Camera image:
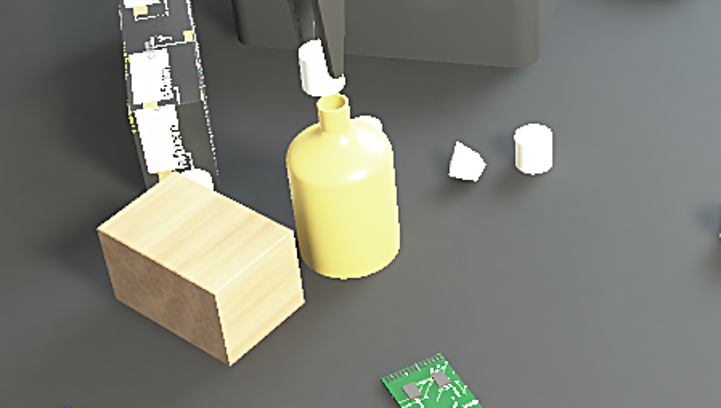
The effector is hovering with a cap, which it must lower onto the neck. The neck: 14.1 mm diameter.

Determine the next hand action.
Move the cap 3.1 mm to the right and 1.9 mm away from the viewer. Then slide it straight on.
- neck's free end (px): (332, 102)
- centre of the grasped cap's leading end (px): (323, 84)
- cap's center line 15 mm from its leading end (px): (320, 55)
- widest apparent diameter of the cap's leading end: 42 px
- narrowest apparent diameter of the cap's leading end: 24 px
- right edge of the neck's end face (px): (348, 100)
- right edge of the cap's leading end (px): (344, 82)
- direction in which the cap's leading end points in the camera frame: [0.06, 0.73, 0.68]
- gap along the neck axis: 11.5 mm
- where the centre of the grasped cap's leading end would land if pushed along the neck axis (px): (326, 105)
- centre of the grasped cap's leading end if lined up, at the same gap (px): (330, 81)
